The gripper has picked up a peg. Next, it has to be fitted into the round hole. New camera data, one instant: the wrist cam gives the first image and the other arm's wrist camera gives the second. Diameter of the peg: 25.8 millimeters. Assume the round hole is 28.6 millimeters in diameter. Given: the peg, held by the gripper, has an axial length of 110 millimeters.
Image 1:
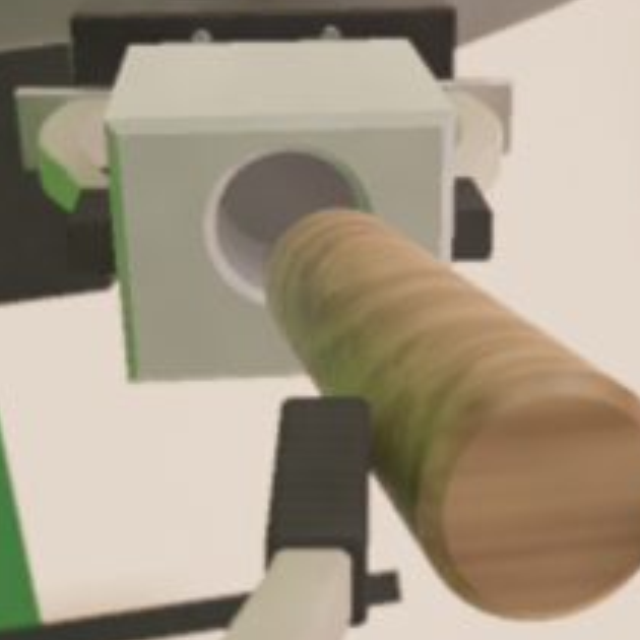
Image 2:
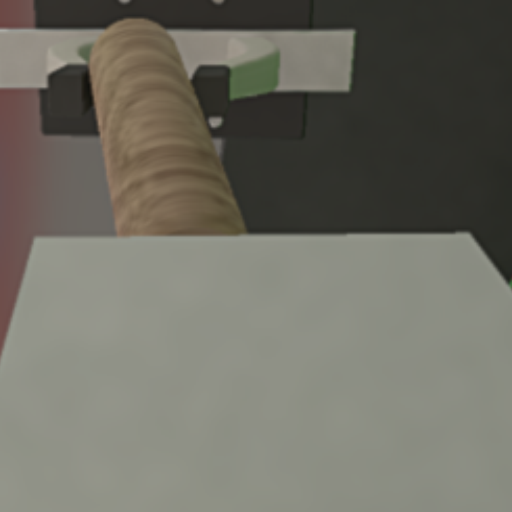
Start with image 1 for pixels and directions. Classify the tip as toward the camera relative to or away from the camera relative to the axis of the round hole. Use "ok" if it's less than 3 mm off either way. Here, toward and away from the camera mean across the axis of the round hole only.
ok

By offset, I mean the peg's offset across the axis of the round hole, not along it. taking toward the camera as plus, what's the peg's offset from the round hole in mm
-1.7 mm

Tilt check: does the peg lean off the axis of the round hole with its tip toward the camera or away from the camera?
away

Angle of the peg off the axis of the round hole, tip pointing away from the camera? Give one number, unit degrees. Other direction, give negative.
7

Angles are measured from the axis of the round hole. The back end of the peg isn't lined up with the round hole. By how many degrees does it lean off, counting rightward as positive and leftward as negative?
+8°

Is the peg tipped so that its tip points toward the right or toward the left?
Its tip points toward the left.

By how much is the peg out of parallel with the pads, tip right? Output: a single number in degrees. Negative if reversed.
-12
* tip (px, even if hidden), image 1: [336, 282]
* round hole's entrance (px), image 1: [289, 228]
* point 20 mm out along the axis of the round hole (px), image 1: [294, 261]
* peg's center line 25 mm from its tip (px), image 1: [367, 313]
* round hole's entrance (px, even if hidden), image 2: [239, 349]
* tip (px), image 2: [192, 277]
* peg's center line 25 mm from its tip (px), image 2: [174, 212]
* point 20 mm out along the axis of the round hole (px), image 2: [230, 295]
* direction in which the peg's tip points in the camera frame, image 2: [0.13, 0.66, -0.74]
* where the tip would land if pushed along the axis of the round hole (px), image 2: [198, 353]
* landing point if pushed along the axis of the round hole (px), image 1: [325, 230]
